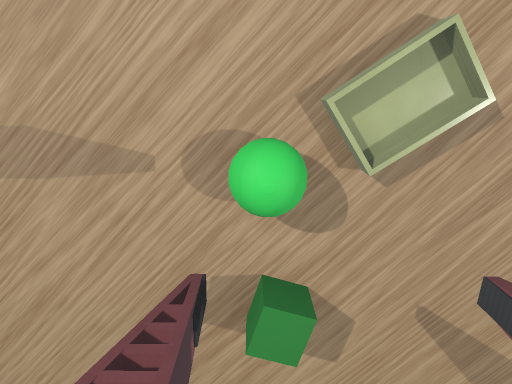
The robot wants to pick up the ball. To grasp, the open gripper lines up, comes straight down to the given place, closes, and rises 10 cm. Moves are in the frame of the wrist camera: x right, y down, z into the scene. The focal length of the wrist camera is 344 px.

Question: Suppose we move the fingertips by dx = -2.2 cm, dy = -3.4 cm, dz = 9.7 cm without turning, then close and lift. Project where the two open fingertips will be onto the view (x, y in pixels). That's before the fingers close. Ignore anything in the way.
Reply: (193, 191) and (347, 194)

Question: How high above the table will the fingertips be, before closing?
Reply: 6.0 cm

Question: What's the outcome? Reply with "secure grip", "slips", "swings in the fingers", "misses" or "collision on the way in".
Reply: misses
